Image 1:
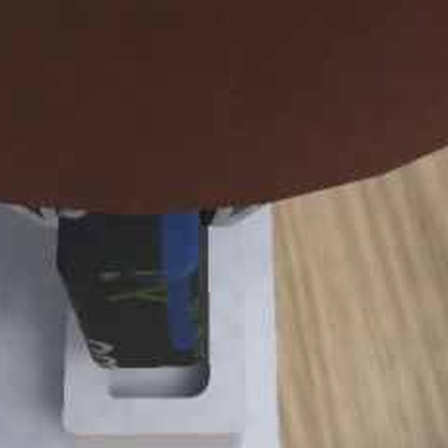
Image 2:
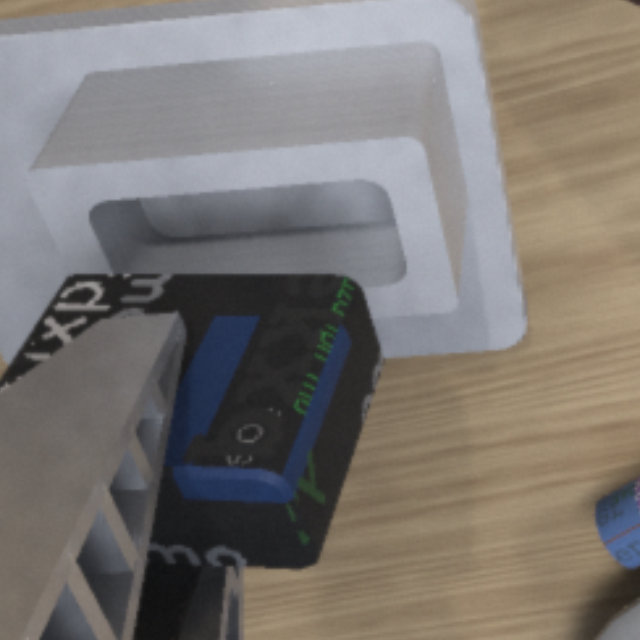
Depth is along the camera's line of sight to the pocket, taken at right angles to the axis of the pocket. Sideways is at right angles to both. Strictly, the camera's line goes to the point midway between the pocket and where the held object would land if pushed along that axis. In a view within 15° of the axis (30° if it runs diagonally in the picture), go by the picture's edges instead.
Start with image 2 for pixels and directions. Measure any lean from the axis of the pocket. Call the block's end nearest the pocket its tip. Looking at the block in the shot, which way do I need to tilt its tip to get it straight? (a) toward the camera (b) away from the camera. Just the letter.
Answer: b
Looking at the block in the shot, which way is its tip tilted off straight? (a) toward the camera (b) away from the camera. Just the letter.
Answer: a
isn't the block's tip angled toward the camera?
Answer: yes
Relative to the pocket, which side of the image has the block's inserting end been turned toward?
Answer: Right
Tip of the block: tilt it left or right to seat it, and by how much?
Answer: Left by 6°
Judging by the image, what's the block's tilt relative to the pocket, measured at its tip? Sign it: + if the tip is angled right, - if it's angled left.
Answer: 6°
